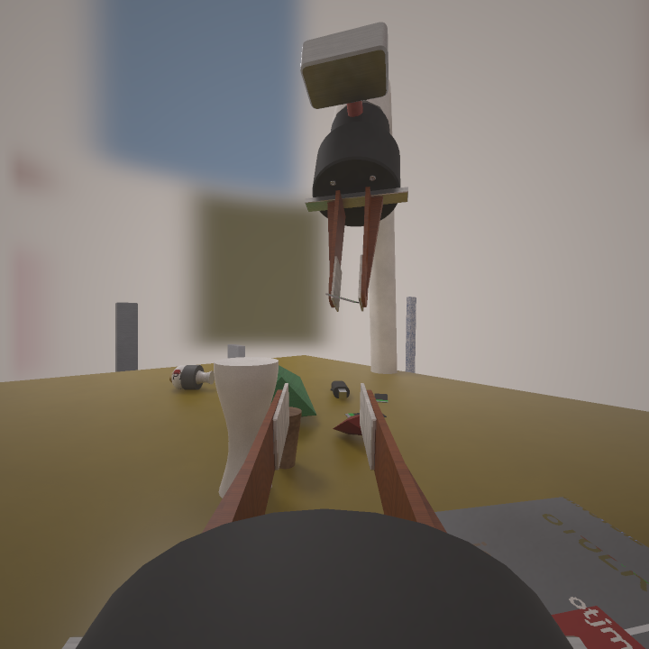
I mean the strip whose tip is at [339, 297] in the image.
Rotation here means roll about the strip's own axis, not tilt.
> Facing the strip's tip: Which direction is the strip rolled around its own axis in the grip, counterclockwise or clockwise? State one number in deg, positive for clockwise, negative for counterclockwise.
17
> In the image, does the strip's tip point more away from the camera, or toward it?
toward
